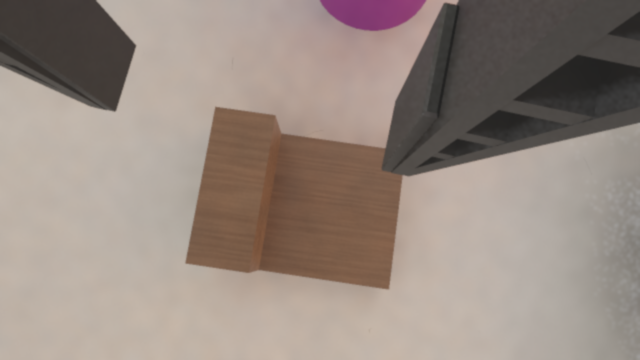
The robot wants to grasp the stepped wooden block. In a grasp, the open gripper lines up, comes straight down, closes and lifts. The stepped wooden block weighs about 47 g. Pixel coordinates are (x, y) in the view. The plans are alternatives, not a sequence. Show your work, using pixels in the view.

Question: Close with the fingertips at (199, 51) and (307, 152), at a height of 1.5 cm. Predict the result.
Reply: Way in: clear.
The fingers overlap it by 2.2 cm from their tips.
They only catch its edge, so the first finger pushes it aside.
Answer: A finger catches its edge, and pushes it aside.

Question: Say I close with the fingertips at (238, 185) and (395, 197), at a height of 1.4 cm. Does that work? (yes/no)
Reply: Way in: a finger hits the stepped wooden block at (218, 198).
Answer: no
